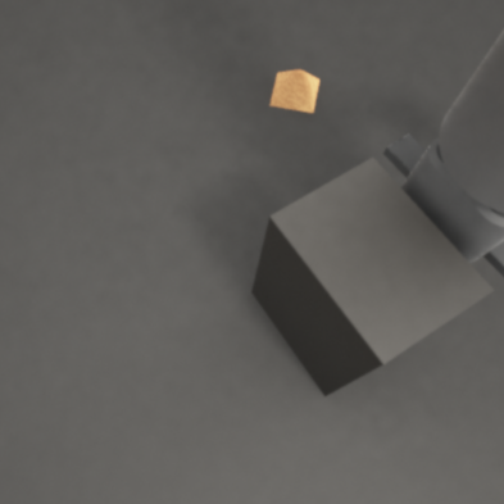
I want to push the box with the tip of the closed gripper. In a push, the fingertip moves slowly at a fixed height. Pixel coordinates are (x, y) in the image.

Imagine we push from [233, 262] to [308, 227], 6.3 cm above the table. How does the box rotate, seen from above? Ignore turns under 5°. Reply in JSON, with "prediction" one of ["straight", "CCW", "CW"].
{"prediction": "CW"}
